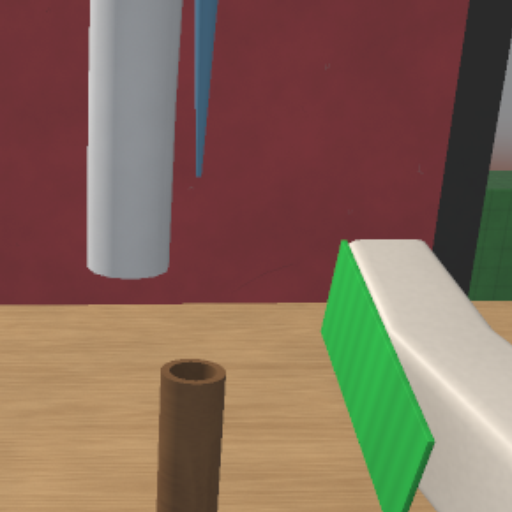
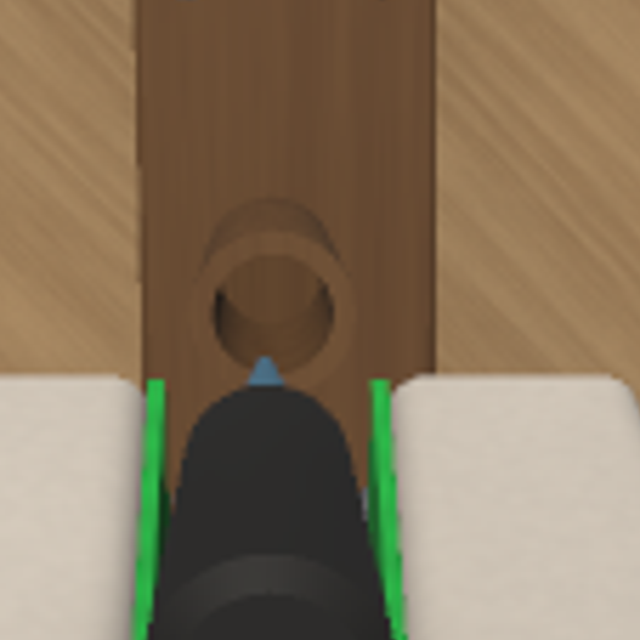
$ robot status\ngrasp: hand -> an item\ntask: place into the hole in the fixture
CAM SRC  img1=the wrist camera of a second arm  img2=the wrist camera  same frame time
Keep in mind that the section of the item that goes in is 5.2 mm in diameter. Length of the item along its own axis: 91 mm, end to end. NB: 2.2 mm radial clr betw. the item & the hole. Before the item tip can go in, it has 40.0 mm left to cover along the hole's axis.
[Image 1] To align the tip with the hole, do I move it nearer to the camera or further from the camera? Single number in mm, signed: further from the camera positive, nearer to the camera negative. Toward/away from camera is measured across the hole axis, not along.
0.4
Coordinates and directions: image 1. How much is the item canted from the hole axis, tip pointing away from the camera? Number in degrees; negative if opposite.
0.0
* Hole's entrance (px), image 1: (193, 371)
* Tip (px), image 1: (198, 176)
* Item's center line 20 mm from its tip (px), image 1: (203, 65)
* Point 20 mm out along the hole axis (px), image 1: (197, 277)
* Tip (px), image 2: (265, 364)
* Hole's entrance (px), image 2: (273, 314)
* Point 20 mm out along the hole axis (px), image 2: (274, 339)
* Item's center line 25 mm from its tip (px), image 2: (266, 414)
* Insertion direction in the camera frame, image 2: [0.00, -0.23, 0.97]
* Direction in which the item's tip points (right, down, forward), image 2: [0.00, -0.23, 0.97]
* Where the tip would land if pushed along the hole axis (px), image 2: (264, 310)
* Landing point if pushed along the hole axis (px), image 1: (189, 371)
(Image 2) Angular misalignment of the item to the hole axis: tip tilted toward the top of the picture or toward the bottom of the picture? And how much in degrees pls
0.0°
